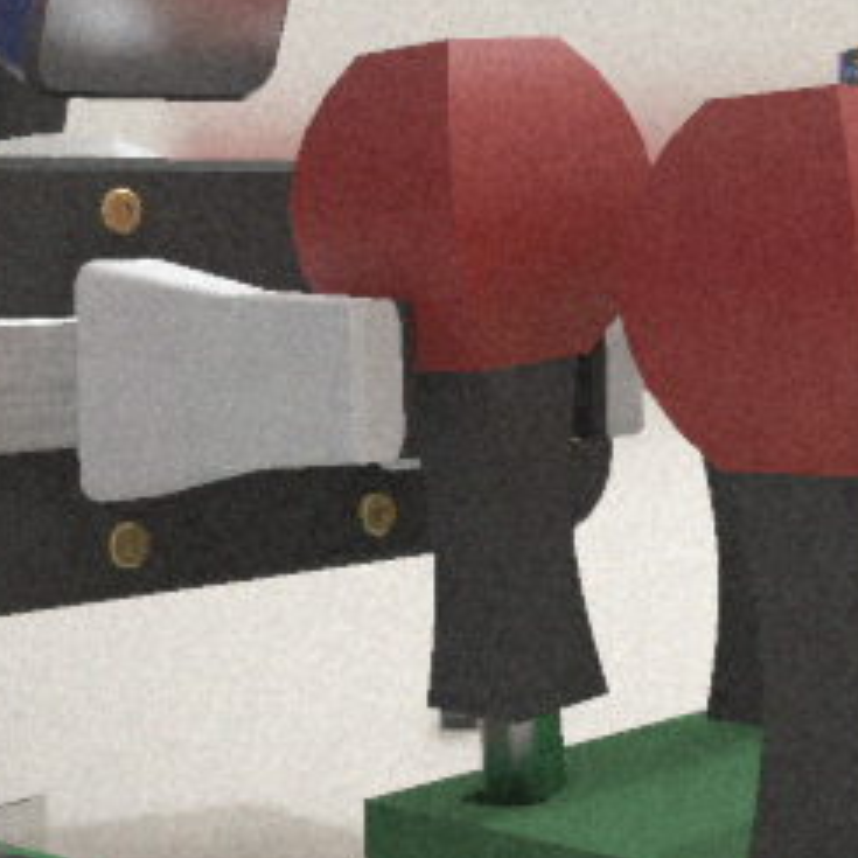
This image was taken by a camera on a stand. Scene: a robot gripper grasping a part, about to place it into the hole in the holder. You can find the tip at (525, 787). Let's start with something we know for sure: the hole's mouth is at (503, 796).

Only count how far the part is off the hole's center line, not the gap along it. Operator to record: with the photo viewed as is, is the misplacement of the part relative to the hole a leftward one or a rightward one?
Rightward

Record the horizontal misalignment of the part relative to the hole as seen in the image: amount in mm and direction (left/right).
2.4 mm right

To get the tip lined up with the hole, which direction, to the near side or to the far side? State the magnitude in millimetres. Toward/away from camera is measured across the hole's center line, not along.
1.5 mm to the near side

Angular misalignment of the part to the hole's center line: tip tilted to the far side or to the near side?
far side

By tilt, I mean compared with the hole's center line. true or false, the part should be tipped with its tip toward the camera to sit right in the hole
true

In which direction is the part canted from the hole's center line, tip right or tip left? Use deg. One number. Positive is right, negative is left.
3

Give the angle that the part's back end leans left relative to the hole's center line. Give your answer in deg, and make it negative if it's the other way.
3

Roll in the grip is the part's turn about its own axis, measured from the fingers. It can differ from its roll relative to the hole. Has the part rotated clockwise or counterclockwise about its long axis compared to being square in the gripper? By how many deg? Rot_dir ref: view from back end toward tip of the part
2° counterclockwise
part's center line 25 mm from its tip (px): (503, 547)
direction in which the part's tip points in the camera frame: [0.09, 1.00, 0.00]
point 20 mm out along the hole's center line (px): (496, 600)
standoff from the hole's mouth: 0.4 mm
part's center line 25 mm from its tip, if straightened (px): (517, 544)
